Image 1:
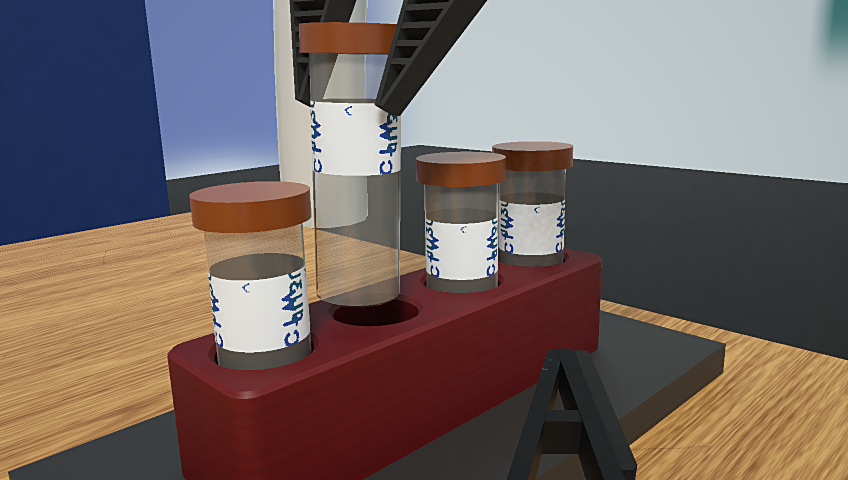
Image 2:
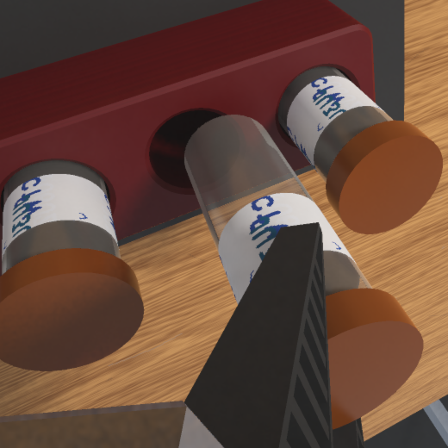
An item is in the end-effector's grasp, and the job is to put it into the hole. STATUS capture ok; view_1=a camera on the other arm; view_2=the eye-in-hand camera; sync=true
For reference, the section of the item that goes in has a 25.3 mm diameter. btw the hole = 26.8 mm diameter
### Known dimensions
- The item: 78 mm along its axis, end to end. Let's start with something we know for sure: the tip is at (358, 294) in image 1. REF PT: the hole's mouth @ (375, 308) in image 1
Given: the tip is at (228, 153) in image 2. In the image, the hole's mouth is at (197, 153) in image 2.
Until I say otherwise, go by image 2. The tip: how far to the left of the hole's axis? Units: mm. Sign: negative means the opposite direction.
-7.9
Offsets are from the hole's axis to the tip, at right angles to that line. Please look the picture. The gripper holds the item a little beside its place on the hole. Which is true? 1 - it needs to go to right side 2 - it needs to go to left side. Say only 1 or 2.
2
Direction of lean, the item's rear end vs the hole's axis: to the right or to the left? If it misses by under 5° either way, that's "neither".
neither
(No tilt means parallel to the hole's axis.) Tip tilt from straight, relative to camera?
2° away from the camera.
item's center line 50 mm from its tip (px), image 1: (356, 128)
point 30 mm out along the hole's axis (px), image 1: (371, 215)
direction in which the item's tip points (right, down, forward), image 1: [-0.01, 0.97, 0.25]
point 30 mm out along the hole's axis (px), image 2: (227, 215)
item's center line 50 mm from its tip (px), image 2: (290, 272)
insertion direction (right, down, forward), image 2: [-0.42, -0.59, 0.69]
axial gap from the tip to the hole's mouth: 7.0 mm
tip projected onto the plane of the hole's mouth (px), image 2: (221, 140)
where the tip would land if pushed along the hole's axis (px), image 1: (359, 316)
